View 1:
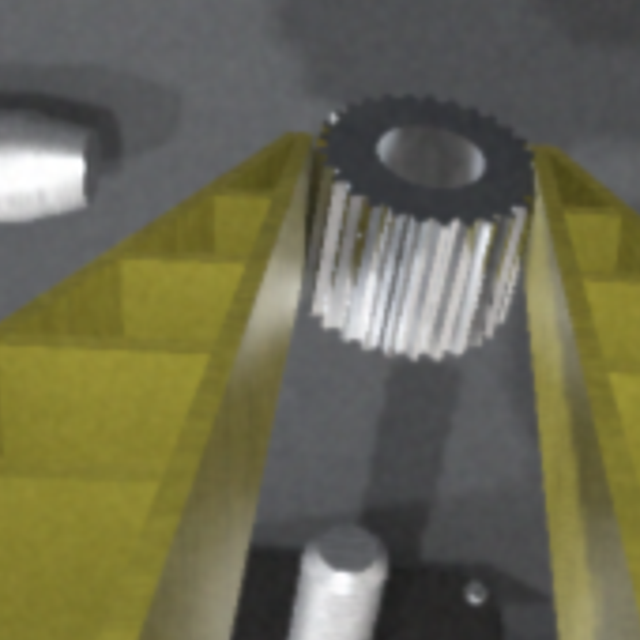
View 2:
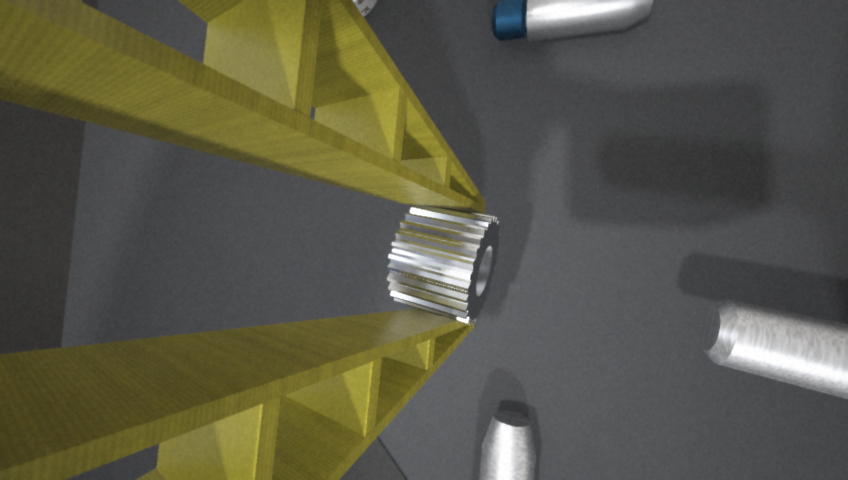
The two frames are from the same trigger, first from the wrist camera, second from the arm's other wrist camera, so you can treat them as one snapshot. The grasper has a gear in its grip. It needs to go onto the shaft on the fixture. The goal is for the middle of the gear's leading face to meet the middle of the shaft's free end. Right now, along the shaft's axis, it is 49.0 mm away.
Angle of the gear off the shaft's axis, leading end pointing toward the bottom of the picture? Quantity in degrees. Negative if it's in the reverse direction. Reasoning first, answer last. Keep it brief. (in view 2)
Leading end at [484, 271]
20 mm back along its center line: [419, 254]
If it were straight, that would be at [418, 255]
The difference has a component of 0.8 px toward the top of the picture
At about 3.4 px/mm, that's 0.8 / 3.4 = 0.2 mm
Its rear end leans asin(0.2 / 20) = 1° that way, so its leading end points toward the bottom of the picture
=> +1

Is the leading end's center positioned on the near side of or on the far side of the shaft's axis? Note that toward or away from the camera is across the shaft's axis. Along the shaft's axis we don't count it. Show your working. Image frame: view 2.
View 2: leading end at [484, 271], shaft at [709, 328]
View 1: leading end at [403, 282], shaft at [348, 549]
Let g be the gap along the axis, d the offset away from view 2's camera, and s the offset downward in view 2
s ≈ -0.9 mm
In view 2 it looks 48.2 mm out along the axis: 0.94 g + 0.33 d = 48.2
In view 1 it looks 35.5 mm out along the axis: 0.63 g + 0.76 d - 0.12 s = 35.5
Solving: g = 49.3 mm, d = 5.7 mm
=> far side
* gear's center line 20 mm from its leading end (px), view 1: [428, 166]
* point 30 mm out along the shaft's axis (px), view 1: [376, 410]
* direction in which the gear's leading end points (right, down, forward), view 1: [-0.19, 0.84, 0.51]
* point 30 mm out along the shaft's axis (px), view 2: [556, 291]
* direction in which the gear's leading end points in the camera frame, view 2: [0.91, 0.21, -0.36]
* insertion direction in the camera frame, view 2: [0.91, 0.20, -0.36]
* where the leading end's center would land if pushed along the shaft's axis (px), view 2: [699, 321]
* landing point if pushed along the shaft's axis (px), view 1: [354, 520]

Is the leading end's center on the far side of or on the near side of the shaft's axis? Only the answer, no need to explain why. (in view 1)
far side
